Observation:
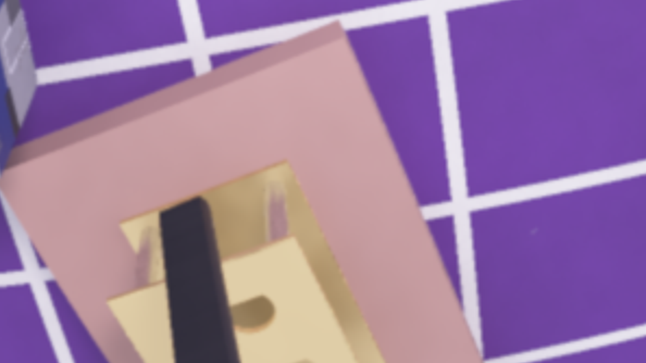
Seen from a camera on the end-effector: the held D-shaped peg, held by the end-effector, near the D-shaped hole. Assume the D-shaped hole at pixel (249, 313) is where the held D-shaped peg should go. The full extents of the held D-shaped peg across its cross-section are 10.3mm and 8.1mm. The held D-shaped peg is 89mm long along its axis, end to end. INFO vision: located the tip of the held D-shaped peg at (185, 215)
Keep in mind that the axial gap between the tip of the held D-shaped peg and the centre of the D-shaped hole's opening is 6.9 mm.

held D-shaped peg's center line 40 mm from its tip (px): (204, 342)
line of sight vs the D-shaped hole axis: 37.9°
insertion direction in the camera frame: [0.01, -0.34, 0.94]
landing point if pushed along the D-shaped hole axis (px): (186, 196)
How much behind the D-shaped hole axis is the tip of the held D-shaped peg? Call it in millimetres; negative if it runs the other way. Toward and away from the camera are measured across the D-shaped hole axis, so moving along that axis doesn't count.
-29
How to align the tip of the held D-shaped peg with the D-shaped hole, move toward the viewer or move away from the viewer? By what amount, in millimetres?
away, 29 mm
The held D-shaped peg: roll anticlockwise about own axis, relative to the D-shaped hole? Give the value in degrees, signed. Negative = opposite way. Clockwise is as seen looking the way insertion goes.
-1.0
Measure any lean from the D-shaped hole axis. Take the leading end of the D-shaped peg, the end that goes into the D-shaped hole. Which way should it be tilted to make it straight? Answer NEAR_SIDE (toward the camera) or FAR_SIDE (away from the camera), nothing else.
NEAR_SIDE
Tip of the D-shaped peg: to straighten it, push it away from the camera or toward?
Toward
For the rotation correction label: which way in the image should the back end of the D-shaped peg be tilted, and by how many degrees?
Left, 6.7°
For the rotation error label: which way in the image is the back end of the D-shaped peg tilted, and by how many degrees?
Right, 6.7°
